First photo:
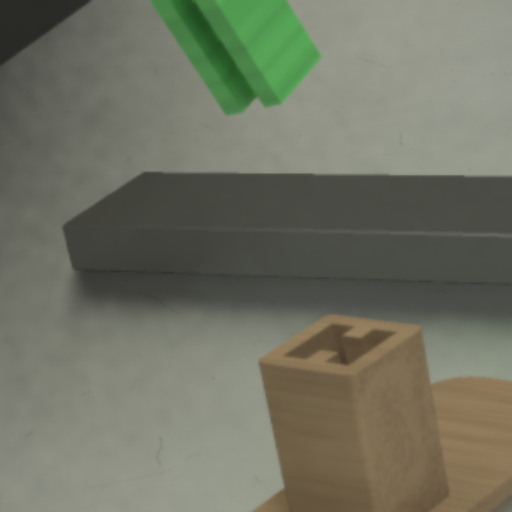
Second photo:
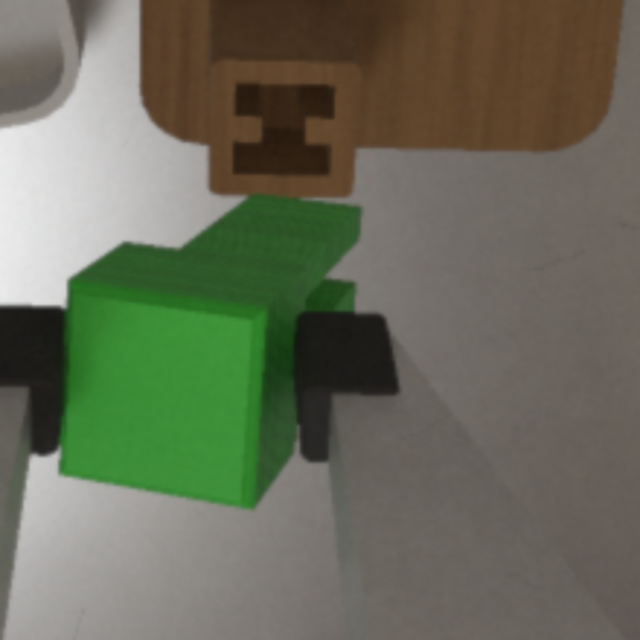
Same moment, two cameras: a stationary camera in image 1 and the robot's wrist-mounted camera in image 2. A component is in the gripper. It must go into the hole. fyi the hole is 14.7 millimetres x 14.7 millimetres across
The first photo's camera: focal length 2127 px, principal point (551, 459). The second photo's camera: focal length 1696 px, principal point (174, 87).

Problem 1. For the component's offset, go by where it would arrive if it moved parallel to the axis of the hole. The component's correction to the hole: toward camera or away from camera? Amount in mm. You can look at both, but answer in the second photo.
Away from camera, 4.0 mm.

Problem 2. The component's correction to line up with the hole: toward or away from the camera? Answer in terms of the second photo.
Away

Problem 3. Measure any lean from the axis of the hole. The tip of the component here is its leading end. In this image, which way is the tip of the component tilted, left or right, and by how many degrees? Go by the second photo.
Right, 15 degrees

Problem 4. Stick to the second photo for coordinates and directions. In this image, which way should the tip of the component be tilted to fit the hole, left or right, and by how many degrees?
Left, 15 degrees

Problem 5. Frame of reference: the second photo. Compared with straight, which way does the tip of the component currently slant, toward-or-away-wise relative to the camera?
Away from the camera

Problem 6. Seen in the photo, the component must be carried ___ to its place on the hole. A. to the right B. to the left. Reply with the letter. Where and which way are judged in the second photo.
B
